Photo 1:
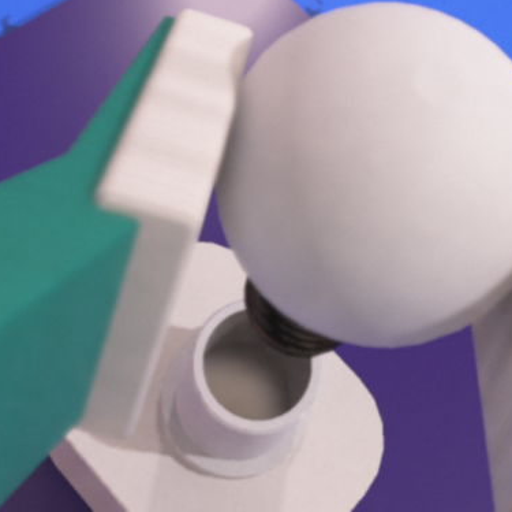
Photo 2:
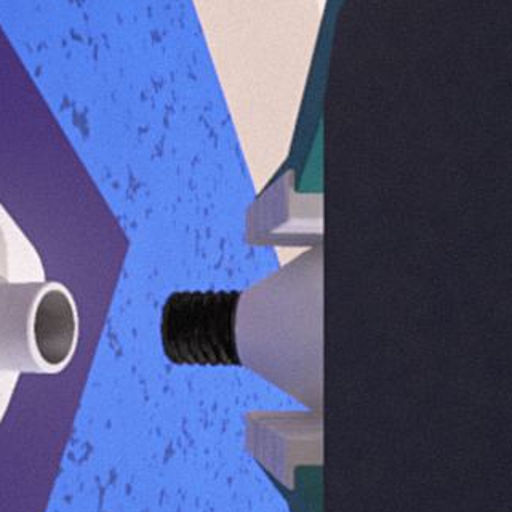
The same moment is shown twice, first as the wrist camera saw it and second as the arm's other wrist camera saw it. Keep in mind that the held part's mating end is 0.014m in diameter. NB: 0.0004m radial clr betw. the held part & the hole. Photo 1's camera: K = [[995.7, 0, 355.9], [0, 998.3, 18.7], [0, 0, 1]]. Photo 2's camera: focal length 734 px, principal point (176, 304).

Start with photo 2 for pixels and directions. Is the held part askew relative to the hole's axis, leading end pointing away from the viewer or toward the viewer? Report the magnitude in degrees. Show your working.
Leading end at (174, 327)
20 mm back along its center line: (281, 328)
If it were straight, that would be at (281, 328)
The difference has a component of 0.0 px toward the viewer
At about 1.52 px/mm, that's 0.0 / 1.52 = 0.0 mm
Its rear end leans asin(0.0 / 20) = 0° that way
Answer: 0°
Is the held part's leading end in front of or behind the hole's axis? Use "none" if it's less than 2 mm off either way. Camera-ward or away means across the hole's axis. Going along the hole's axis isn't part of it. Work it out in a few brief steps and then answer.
Photo 2: leading end at (174, 327), hole at (55, 327)
Photo 1: leading end at (301, 298), hole at (258, 362)
Let g be the gap along the axis, d the offset away from photo 2's camera, and s the offset downward in photo 2
s ≈ 0.0 mm
In photo 2 it looks 21.4 mm out along the axis: 0.84 g + 0.54 d = 21.4
In photo 1 it looks 8.3 mm out along the axis: 0.35 g + 0.89 d + 0.31 s = 8.3
Solving: g = 26.1 mm, d = -0.9 mm
Answer: none
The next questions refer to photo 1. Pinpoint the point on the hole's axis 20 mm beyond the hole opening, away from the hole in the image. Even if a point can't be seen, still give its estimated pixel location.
(291, 310)
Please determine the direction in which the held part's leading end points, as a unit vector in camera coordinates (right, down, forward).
[-0.27, 0.57, 0.77]
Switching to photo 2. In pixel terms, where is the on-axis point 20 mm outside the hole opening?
(147, 327)
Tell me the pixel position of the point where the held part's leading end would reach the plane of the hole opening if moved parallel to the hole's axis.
(53, 327)
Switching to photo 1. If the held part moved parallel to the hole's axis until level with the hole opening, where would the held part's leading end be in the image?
(257, 368)
